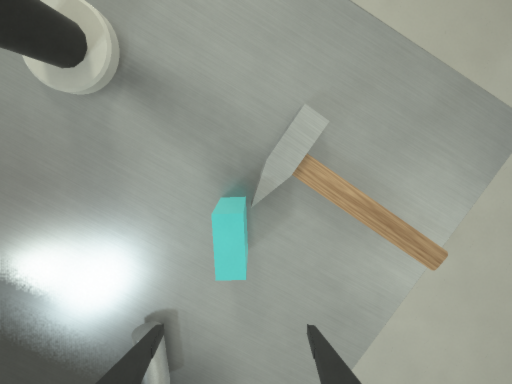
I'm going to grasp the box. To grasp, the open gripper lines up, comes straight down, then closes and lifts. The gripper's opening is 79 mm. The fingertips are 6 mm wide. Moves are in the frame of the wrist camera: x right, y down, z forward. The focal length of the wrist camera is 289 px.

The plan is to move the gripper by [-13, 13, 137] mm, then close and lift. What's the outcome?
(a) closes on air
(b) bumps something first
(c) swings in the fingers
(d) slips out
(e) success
a

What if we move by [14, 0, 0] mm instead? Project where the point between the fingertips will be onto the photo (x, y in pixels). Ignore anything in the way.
[261, 328]

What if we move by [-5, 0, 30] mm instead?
[231, 307]

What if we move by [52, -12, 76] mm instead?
[305, 269]

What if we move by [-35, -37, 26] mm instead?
[183, 252]

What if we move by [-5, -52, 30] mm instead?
[231, 228]

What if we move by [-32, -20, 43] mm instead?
[194, 270]

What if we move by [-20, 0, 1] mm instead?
[199, 327]
